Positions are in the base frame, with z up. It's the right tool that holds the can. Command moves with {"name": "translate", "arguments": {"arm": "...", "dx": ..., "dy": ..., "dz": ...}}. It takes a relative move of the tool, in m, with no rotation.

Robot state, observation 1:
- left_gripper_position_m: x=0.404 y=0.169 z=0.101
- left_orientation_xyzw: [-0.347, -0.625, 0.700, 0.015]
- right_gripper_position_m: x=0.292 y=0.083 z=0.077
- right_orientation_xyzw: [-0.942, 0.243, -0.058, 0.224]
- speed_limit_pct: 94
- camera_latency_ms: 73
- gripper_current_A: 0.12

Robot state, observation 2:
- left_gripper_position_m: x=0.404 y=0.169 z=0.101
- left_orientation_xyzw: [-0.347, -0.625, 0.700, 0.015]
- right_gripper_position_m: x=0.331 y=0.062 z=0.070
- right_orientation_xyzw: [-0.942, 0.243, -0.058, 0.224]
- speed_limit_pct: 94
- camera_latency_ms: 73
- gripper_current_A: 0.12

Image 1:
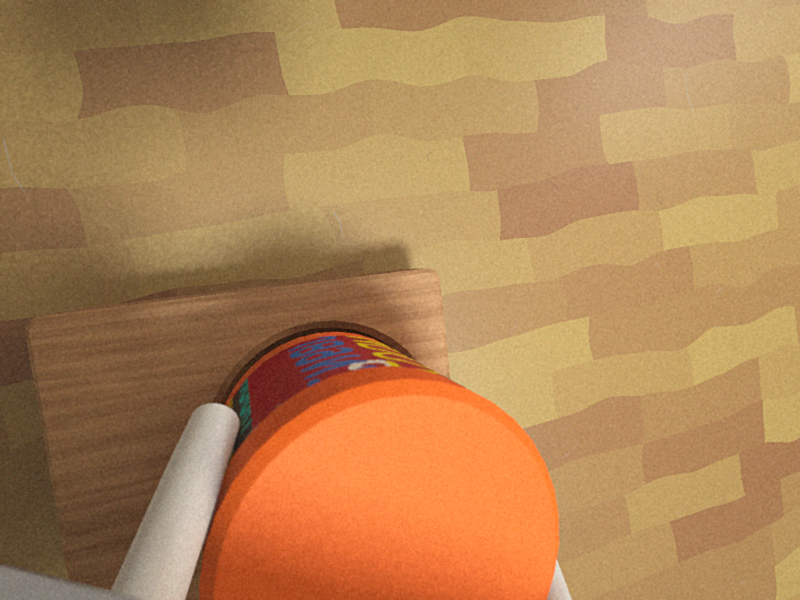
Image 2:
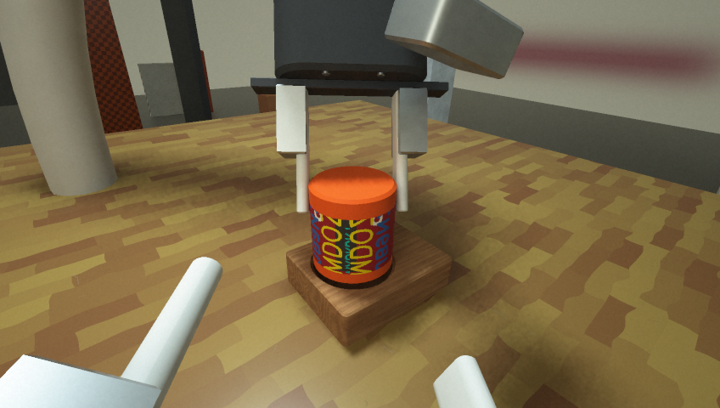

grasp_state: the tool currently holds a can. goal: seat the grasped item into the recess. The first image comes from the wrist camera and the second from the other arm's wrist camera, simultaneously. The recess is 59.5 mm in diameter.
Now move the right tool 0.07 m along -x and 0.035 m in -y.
{"name": "translate", "arguments": {"arm": "right", "dx": -0.070, "dy": -0.035, "dz": 0.000}}
